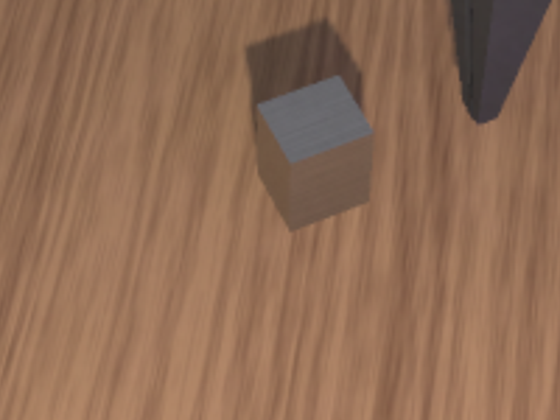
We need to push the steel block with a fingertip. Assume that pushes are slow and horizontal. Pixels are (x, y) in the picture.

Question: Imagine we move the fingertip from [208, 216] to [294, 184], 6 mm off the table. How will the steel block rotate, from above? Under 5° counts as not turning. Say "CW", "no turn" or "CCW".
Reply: no turn
